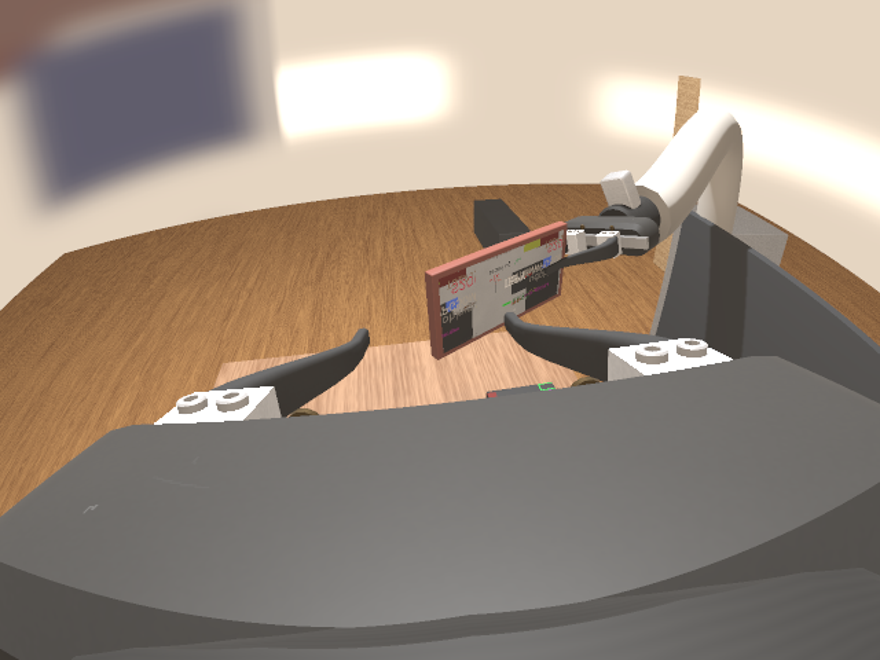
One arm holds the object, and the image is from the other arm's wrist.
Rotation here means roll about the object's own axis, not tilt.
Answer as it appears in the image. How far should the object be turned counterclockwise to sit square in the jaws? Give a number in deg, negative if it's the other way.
16
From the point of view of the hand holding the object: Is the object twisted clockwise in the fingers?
No
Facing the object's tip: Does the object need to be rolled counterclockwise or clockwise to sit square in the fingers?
Counterclockwise
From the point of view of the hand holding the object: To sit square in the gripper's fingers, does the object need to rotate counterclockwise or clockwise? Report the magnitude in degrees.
Clockwise, 16 degrees
